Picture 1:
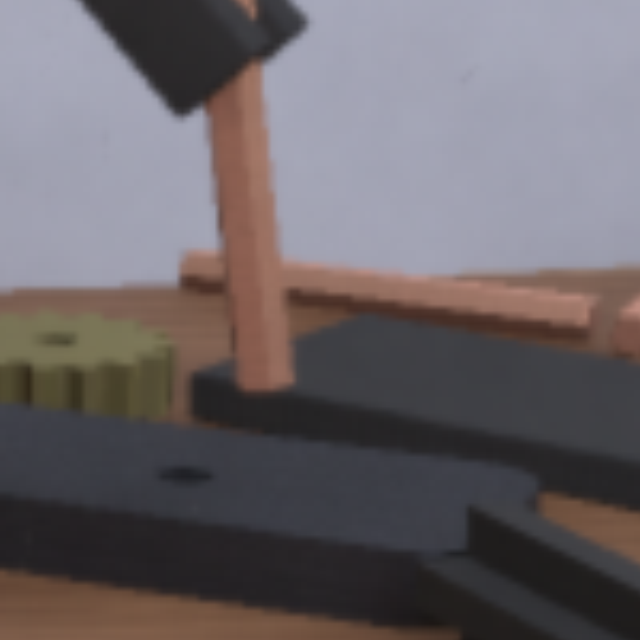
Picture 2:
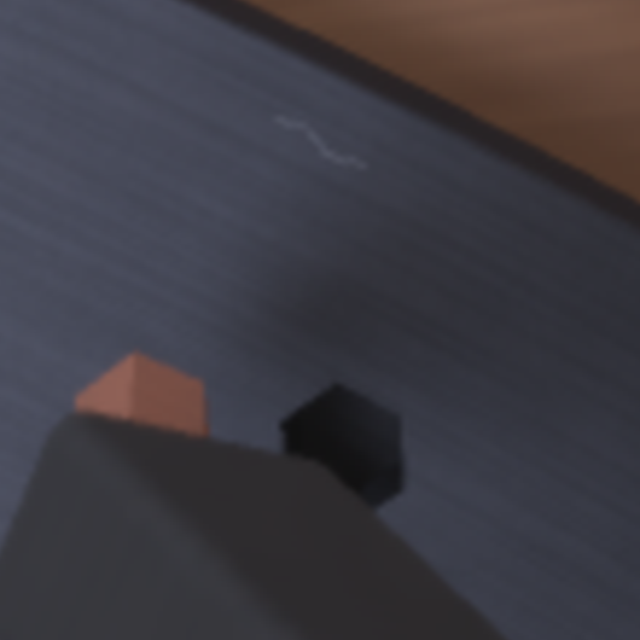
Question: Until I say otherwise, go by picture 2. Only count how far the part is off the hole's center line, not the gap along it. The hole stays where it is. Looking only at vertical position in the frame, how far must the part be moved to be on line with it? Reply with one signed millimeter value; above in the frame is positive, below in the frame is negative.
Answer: -3 mm

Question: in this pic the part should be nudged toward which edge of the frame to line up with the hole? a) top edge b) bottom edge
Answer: b

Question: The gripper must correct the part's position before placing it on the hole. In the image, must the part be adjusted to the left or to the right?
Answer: To the right

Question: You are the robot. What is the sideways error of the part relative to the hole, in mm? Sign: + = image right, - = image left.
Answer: -12 mm
